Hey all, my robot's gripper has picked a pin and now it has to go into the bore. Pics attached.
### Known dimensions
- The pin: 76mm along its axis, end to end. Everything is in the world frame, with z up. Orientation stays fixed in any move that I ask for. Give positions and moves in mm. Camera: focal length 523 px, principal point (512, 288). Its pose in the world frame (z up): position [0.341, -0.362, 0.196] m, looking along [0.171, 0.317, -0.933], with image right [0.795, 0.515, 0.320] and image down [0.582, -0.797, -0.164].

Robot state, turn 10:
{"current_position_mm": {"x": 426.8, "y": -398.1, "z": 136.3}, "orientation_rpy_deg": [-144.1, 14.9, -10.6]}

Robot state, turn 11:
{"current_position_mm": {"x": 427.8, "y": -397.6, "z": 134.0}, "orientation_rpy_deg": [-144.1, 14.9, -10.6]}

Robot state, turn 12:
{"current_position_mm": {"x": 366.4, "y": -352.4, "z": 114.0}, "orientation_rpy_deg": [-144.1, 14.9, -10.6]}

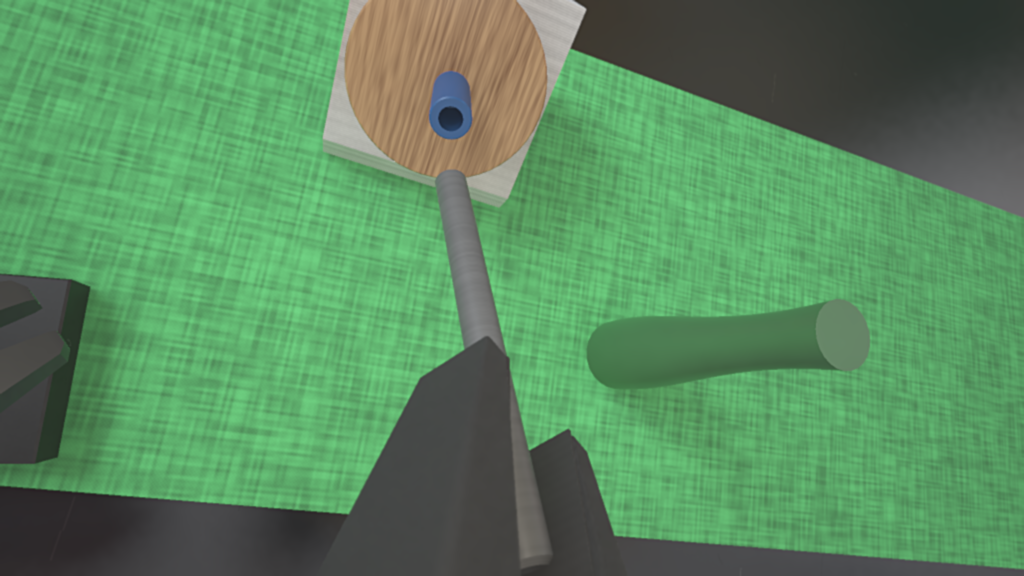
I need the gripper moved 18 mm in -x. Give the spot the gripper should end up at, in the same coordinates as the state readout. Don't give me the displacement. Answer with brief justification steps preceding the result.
Now at {"x": 366.4, "y": -352.4, "z": 114.0}
Move by {"x": -18.0, "y": 0.0, "z": 0.0}
x: 366.4 - 18.0 = 348.4
y: -352.4 + 0.0 = -352.4
z: 114.0 + 0.0 = 114.0
So: {"x": 348.4, "y": -352.4, "z": 114.0}
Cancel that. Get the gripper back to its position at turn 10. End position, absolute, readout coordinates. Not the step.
{"x": 426.8, "y": -398.1, "z": 136.3}
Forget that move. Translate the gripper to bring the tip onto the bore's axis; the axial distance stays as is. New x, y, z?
{"x": 365.7, "y": -352.2, "z": 114.5}
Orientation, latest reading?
[-144.1, 14.9, -10.6]
